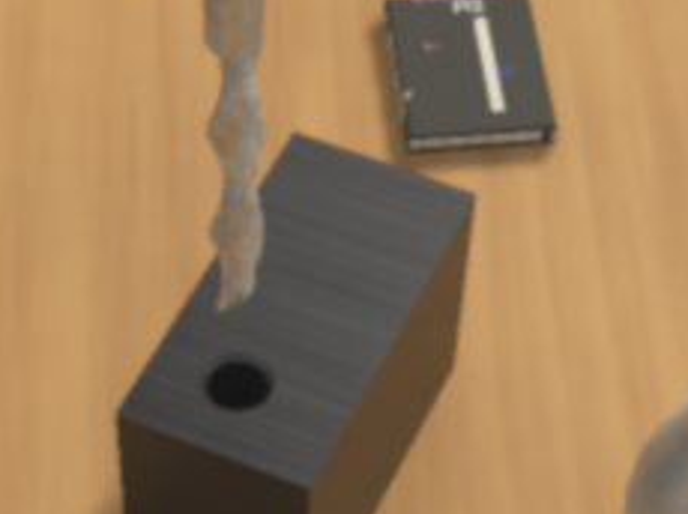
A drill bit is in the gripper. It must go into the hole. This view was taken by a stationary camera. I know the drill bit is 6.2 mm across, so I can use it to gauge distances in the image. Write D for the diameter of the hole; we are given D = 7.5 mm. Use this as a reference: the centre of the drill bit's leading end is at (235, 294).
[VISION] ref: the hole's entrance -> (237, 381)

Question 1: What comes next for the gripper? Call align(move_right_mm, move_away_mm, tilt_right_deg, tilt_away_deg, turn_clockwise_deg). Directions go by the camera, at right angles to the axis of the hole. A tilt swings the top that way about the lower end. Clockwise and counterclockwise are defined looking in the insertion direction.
align(0.2, 0.0, 0, 0, 0)
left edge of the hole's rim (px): (206, 382)
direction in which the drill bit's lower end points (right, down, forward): [0.03, 0.53, 0.85]
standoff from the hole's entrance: 16 mm
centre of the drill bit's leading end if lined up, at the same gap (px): (237, 294)
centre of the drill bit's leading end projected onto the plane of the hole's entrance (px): (235, 382)
